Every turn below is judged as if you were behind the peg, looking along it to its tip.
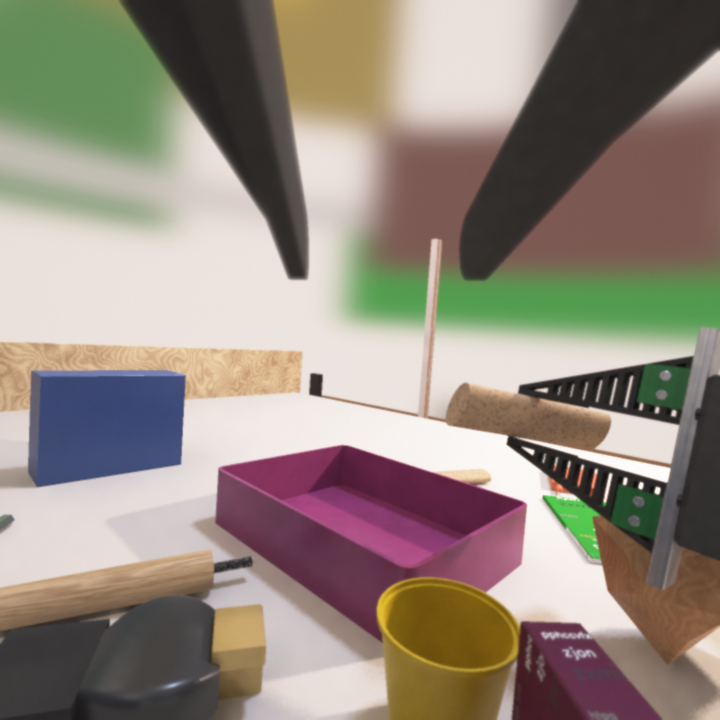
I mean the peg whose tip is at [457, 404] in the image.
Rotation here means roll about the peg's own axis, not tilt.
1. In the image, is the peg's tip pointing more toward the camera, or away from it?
toward
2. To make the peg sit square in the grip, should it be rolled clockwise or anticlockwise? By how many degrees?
24.5° clockwise
